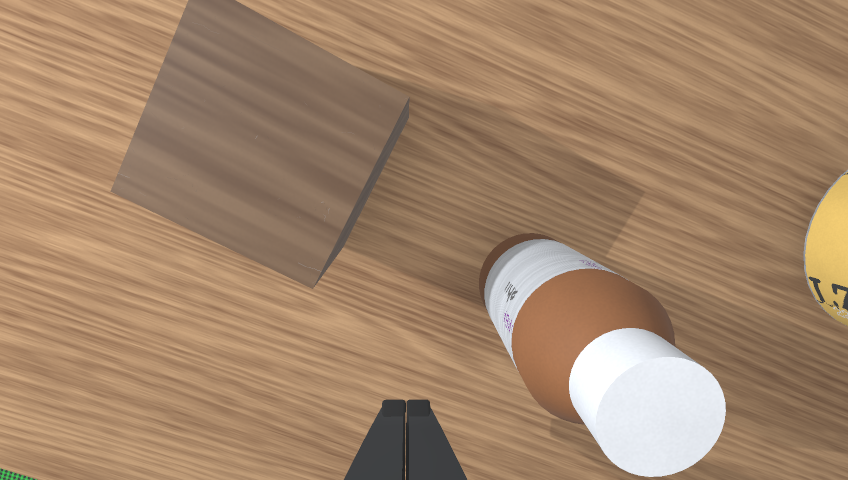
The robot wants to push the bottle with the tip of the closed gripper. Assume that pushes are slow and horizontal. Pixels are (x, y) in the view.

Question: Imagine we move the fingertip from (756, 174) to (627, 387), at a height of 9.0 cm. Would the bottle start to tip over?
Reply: Yes
